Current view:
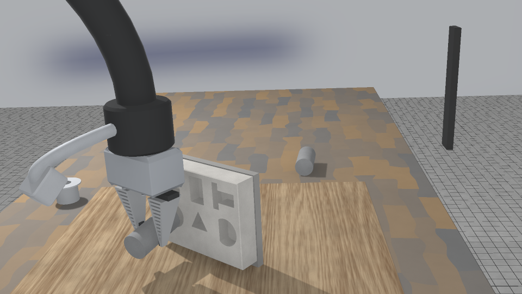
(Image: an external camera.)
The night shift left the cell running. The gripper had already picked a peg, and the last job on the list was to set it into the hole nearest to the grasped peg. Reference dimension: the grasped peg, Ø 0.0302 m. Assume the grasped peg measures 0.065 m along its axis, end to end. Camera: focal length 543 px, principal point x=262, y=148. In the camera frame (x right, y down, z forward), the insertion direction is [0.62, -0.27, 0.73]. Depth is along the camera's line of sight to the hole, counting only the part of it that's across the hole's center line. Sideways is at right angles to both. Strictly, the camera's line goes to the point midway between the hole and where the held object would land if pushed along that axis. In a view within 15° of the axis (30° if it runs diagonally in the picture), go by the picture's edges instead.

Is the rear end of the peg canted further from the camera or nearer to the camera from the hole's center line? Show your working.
Leading end at x=169, y=217
50 mm back along its center line: x=143, y=240
If it were straight, that would be at x=136, y=233
The difference has a component of 1.9 px nearer to the camera
At about 0.48 px/mm, that's 1.9 / 0.48 = 4.0 mm
Its rear end leans asin(4.0 / 50) = 5° that way, so its leading end points further from the camera
Answer: nearer

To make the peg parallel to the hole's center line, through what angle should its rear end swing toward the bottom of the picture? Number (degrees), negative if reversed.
-12
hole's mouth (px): x=174, y=214
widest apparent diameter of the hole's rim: 25 px
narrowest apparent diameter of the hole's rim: 15 px
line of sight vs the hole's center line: 54°
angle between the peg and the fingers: 98°
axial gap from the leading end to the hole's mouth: 8.1 mm
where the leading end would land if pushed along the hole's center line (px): x=174, y=214
